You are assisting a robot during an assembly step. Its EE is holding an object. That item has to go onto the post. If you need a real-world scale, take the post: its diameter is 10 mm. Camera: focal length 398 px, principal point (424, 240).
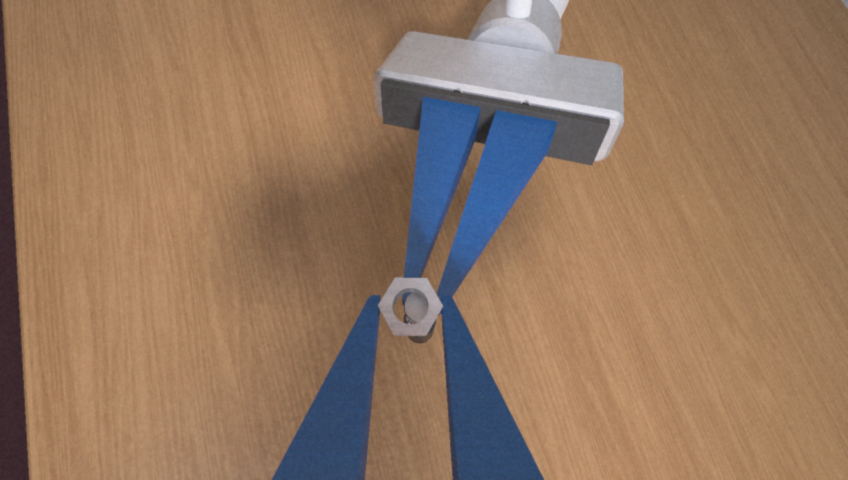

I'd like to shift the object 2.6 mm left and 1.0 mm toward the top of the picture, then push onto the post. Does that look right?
No. That move goes the wrong way. Swing the object's back end 2 degrees toward the top of the picture, pivoting on its leading end. Move the object 2.6 mm right and 1.0 mm toward the top of the picture. Then slide it straight on.
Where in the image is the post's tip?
(419, 306)
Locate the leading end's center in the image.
(410, 308)
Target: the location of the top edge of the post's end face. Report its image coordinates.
(419, 290)
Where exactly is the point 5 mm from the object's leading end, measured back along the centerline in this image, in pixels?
(410, 307)
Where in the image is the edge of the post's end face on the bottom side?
(419, 322)
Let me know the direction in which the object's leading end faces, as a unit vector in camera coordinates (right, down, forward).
[-0.02, 0.27, 0.96]
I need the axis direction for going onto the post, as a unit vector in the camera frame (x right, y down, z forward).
[-0.01, 0.31, 0.95]
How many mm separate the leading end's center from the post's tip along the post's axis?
Can't tell exactly from nearly end-on: probably 0 to 9 mm. A look from the side would settle it.
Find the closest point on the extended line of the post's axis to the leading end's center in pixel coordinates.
(419, 305)
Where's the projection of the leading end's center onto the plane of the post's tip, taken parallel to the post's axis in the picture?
(411, 309)
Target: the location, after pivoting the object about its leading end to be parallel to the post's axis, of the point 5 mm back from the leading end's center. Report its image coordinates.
(410, 306)
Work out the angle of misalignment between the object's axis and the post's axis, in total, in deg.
2
